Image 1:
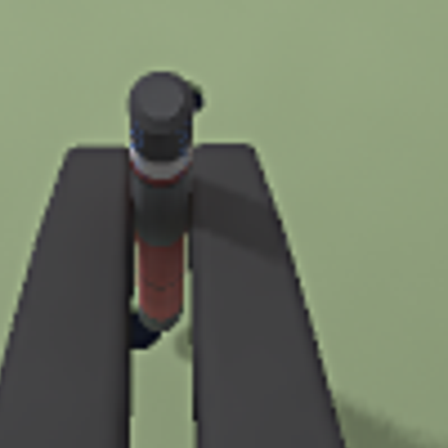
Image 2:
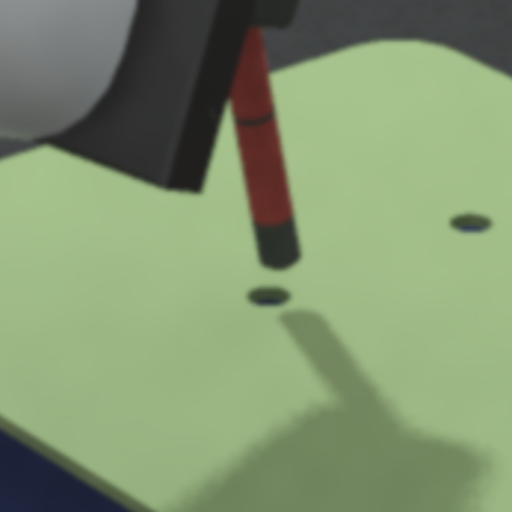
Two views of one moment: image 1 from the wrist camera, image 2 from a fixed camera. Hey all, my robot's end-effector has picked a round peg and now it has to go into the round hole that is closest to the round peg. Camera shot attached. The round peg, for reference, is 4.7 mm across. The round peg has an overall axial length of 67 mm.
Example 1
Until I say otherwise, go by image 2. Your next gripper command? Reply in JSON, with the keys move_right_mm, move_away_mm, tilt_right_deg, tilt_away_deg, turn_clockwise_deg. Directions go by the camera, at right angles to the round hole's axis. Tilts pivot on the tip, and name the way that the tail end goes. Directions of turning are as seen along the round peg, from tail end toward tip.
{"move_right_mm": -1.3, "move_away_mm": 1.9, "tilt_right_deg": 8, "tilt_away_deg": 10, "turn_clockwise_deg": 0}
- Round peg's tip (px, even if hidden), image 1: (160, 310)
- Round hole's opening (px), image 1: (140, 327)
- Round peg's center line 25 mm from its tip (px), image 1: (161, 250)
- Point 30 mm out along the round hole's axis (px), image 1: (136, 189)
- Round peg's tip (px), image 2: (281, 262)
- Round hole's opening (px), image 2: (268, 296)
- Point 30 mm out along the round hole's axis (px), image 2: (268, 51)
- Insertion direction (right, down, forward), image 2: [-0.06, 0.89, 0.46]
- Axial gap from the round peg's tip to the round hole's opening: 5.2 mm
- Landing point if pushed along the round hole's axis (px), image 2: (281, 304)
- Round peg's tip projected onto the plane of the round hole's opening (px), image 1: (161, 332)
